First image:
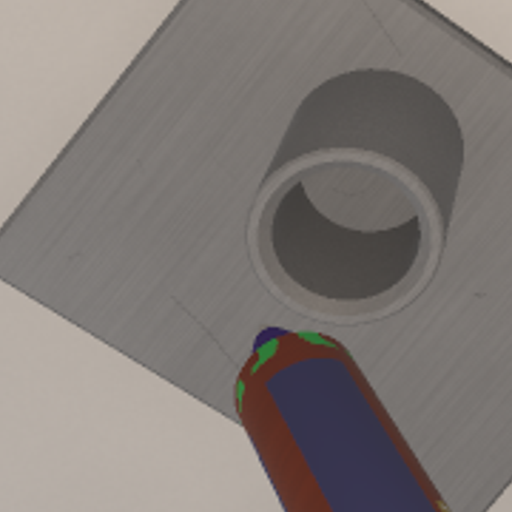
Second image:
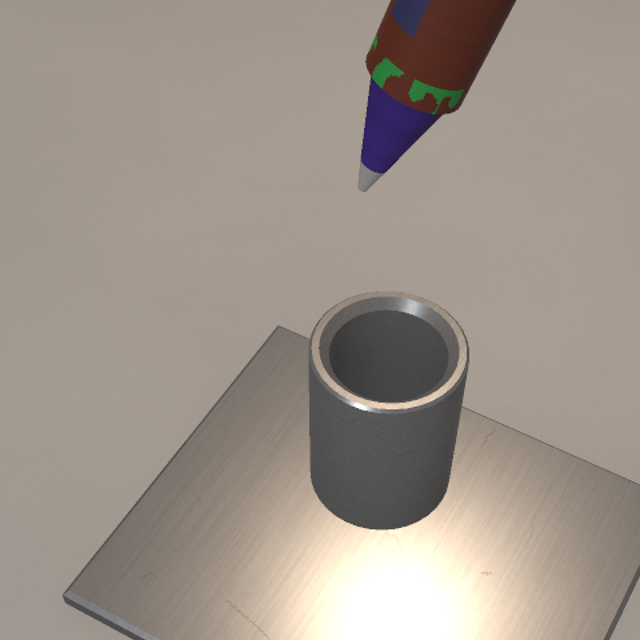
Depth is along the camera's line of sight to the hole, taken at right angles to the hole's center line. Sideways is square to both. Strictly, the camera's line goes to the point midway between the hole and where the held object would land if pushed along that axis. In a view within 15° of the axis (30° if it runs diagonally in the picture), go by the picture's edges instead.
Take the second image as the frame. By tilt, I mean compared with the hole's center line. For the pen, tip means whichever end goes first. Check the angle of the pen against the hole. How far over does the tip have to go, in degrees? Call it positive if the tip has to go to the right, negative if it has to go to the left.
+20°
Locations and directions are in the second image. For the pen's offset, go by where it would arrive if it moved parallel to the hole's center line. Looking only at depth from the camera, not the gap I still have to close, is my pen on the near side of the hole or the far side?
It's on the far side.
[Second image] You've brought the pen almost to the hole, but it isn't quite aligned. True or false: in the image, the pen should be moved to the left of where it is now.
False
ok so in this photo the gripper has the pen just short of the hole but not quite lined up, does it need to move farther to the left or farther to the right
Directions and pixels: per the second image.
farther to the right
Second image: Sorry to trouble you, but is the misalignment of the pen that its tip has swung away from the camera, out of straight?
No
